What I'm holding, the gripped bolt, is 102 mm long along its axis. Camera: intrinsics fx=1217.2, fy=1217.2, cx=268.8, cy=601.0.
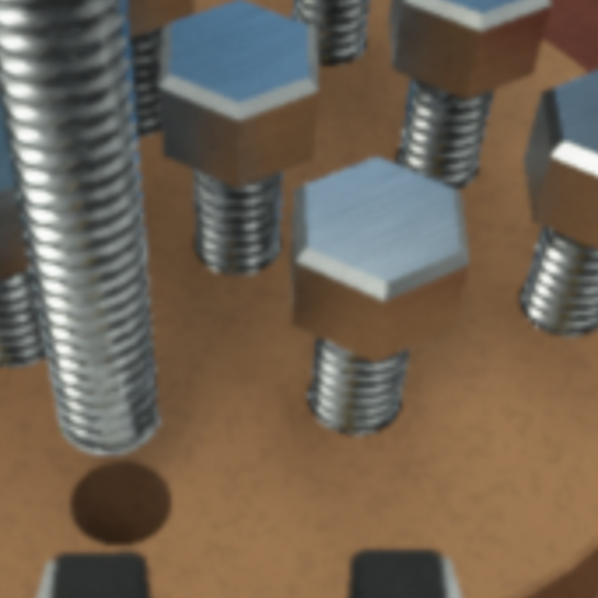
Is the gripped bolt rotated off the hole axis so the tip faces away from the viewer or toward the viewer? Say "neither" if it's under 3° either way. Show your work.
If it were straight, the gripped bolt would be seen about 37° from end-on
It's seen about 41° from end-on
Its back end leans 41 - 37 = 4° away from the viewer, so its tip points toward the viewer
Answer: toward

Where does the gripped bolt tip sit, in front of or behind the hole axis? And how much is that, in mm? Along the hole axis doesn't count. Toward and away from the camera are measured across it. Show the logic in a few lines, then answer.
Tip at [109, 420], hole at [121, 502]
Gap along the axis ≈ 14.5 mm
Pushed straight in, it lands at [116, 473]
Its miss has a component of 29.4 px away from the viewer
Scale that way ≈ 5.01 px/mm
Offset = 29.4 / 5.01 = 5.9 mm
Answer: behind, 5.9 mm
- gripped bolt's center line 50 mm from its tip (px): [73, 150]
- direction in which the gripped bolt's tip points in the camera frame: [-0.02, 0.53, 0.85]
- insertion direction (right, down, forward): [-0.03, 0.48, 0.88]
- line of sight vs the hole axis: 34°
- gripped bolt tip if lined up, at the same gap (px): [113, 450]
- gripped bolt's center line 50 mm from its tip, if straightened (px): [74, 166]
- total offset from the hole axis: 5.9 mm
